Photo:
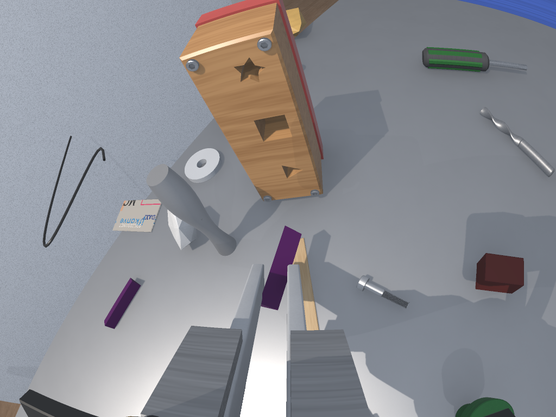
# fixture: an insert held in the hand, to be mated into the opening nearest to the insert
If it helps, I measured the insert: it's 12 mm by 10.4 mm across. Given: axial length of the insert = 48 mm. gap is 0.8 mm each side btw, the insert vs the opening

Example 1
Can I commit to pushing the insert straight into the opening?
No. Swing the insert's tail end 15° right and 4° to the near side, pivoting on its tip. Twist it 15° counterclockwise, as seen from its tail end. Move the insert 1 mm left and 3 mm to the near side. Then push it straight in.
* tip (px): (290, 230)
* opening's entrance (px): (290, 171)
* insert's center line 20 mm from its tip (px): (280, 261)
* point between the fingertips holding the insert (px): (275, 275)
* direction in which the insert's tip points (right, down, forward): [0.30, -0.85, 0.43]
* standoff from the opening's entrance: 43 mm
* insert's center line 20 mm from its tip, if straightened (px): (290, 262)
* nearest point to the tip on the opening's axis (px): (289, 228)
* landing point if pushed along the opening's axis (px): (291, 173)
